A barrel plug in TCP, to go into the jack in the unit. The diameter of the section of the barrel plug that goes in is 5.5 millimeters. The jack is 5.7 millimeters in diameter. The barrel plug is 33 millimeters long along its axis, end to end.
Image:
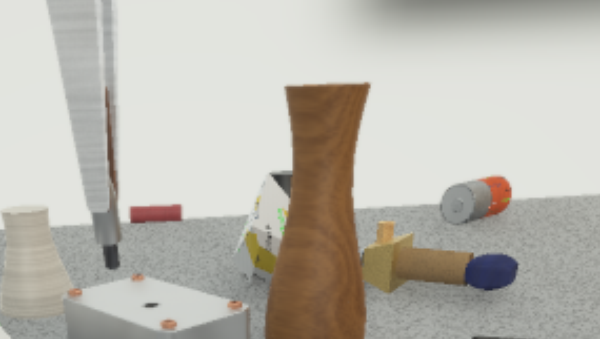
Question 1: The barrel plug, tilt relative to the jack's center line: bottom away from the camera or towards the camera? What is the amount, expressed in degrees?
Hard to tell from this view: probably between 6° away and 38° away. I'd look again from closer, or from another side.
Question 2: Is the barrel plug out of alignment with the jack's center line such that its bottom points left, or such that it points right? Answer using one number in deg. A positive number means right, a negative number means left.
2
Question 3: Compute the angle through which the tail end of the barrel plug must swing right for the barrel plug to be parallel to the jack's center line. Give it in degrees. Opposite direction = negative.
2
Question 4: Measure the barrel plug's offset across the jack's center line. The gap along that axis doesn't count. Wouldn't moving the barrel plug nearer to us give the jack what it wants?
Yes
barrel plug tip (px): (113,267)
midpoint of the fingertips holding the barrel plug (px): (104,207)
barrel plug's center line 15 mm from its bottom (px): (107,228)
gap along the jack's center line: 11.3 mm
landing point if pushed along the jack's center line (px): (116,298)
